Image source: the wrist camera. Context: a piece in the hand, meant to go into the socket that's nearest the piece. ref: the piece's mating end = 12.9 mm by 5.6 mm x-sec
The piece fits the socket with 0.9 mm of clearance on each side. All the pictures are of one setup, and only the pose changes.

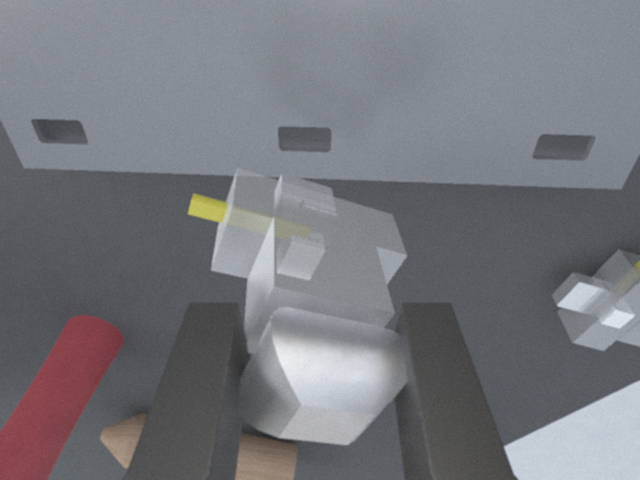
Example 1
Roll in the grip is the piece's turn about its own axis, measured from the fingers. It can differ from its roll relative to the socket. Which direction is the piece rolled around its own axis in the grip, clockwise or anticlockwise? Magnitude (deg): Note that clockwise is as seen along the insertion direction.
clockwise, 22°

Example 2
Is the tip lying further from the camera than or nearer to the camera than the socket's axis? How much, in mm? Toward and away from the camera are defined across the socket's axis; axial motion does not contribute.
further, 2.2 mm

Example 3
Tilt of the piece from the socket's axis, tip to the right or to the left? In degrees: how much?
left, 8°

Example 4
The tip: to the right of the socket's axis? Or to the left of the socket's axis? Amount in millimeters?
right, 2.0 mm
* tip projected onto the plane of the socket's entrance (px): [310, 147]
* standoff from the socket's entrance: 21.8 mm

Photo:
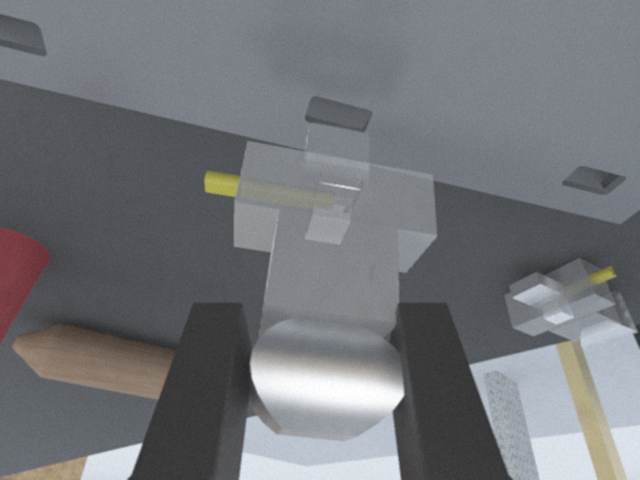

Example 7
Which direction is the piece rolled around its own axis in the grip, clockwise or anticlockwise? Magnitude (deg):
clockwise, 10°

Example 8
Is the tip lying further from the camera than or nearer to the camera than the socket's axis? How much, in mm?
nearer, 1.9 mm

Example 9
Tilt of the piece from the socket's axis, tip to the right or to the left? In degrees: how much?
right, 2°

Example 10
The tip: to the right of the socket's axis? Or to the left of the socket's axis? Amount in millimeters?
left, 0.1 mm
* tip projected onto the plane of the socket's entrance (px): [338, 109]
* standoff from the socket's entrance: 9.4 mm

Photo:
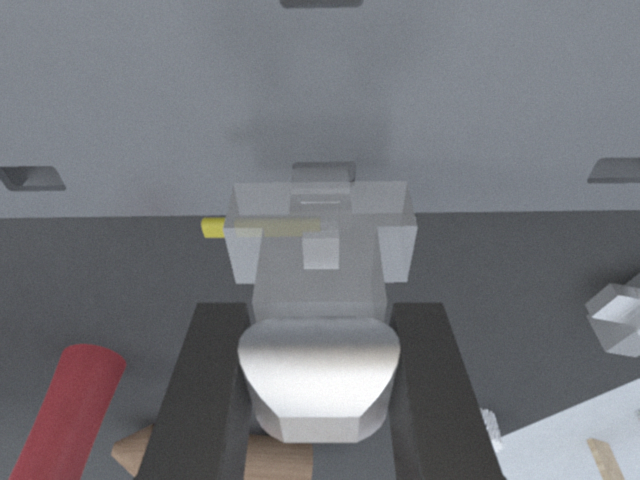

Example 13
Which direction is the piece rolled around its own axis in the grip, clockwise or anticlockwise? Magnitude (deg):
anticlockwise, 1°

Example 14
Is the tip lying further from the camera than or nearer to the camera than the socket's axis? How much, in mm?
further, 0.1 mm

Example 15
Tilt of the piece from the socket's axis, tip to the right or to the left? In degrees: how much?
0°

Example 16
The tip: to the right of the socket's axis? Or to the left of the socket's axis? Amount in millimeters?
left, 0.8 mm
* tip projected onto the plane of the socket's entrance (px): [320, 175]
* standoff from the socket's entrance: 0.5 mm

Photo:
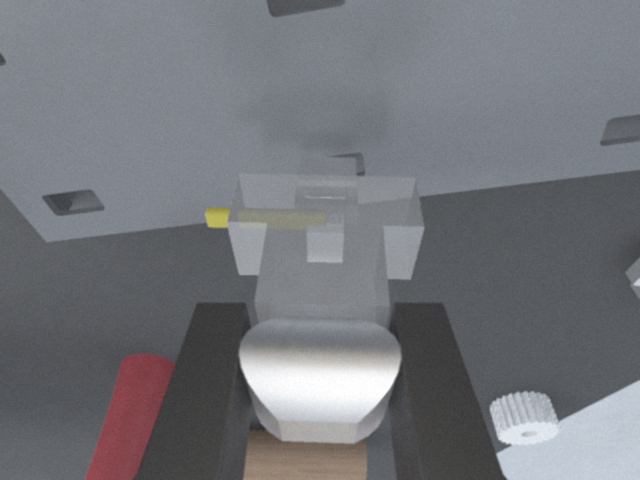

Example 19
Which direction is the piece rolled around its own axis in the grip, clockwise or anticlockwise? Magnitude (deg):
0°

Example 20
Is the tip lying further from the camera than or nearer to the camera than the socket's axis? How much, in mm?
nearer, 4.6 mm

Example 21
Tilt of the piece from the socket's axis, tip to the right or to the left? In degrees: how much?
right, 2°

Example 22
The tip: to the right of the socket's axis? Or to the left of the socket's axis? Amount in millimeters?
left, 1.6 mm
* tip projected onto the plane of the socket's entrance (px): [327, 152]
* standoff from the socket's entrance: 5.6 mm

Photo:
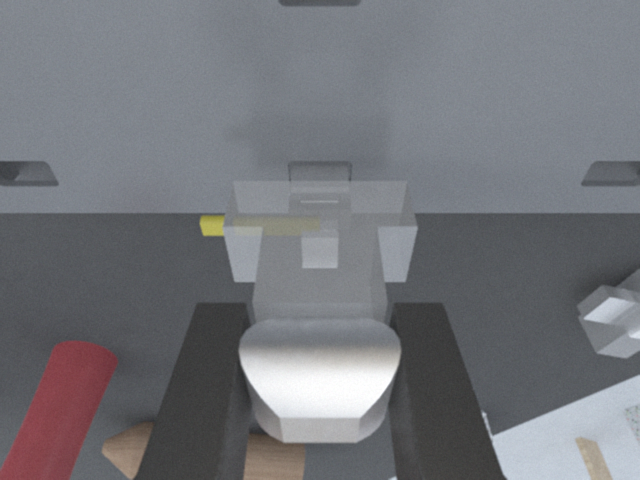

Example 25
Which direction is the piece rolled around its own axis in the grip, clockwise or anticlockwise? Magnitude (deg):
0°

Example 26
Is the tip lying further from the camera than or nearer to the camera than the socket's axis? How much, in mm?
0.0 mm

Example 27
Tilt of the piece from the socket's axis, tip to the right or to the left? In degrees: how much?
0°

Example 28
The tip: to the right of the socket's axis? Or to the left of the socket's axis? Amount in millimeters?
0.0 mm
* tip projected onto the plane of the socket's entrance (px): [320, 173]
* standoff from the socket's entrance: 0.4 mm
